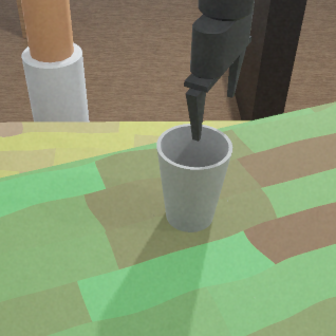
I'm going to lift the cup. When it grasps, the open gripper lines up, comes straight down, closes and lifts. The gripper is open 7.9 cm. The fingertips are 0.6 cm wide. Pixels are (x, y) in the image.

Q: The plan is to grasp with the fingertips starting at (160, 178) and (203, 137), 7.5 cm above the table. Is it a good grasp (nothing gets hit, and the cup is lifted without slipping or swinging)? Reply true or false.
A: true
